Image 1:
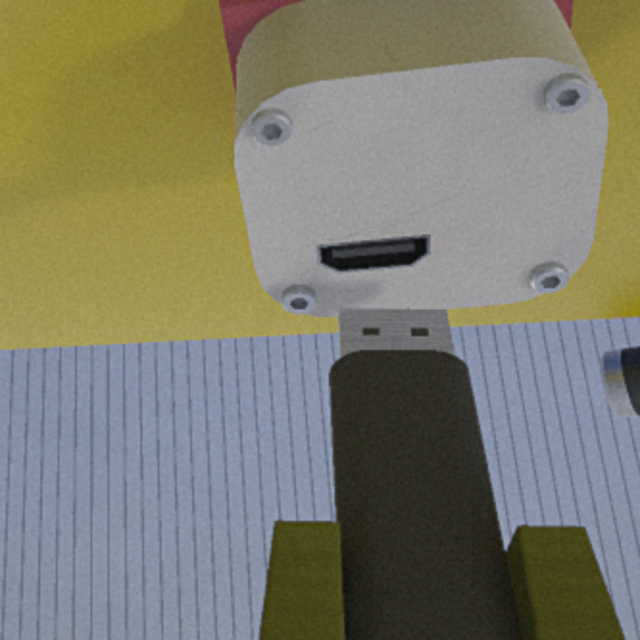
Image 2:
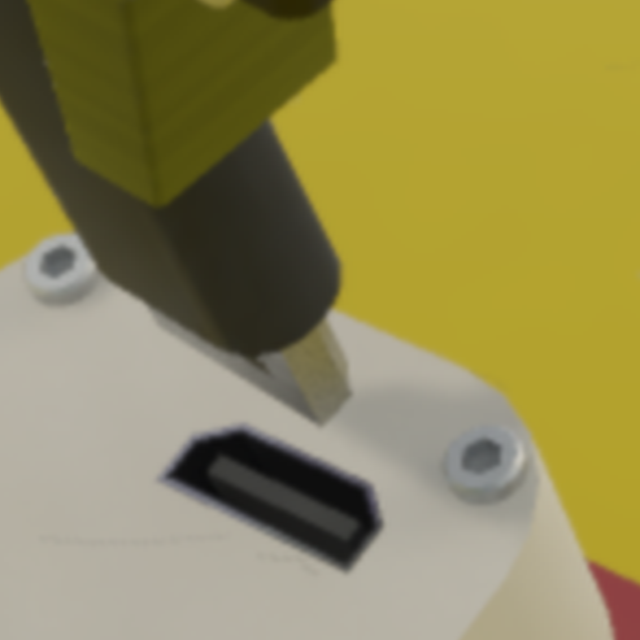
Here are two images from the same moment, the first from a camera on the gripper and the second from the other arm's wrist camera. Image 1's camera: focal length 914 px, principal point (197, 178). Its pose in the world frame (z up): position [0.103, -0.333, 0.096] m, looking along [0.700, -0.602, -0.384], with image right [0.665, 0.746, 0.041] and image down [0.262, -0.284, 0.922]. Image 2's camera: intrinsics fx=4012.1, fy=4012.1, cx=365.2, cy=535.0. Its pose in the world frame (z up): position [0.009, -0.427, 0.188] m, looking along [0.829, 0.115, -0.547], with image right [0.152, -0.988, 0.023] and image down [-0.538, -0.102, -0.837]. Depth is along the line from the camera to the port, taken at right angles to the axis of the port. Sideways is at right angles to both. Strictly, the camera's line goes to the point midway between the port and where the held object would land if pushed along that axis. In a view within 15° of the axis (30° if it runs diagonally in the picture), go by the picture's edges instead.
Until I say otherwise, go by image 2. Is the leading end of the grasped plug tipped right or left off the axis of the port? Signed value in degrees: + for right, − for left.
0.9
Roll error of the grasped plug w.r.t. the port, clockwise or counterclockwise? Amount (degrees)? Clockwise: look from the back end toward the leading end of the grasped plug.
clockwise, 5.7°
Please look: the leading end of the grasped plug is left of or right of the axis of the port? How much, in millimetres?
right, 3.1 mm
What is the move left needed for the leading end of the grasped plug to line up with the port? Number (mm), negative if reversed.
3.1
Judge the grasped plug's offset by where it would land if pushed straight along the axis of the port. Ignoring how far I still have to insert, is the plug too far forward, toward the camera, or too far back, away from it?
It's too far back.
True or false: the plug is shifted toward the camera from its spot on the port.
False
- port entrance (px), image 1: (373, 255)
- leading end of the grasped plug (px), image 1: (391, 319)
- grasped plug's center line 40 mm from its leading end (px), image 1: (427, 616)
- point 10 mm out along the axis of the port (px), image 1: (381, 309)
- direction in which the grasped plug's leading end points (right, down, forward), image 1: [0.07, -0.62, 0.78]
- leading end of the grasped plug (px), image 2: (264, 351)
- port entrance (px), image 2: (279, 489)
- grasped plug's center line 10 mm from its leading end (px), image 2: (212, 254)
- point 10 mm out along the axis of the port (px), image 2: (228, 394)
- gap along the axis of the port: 8.1 mm
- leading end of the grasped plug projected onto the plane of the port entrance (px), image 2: (304, 429)
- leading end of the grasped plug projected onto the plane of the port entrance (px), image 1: (384, 275)
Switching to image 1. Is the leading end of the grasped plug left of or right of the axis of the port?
right
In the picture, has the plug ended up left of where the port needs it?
No
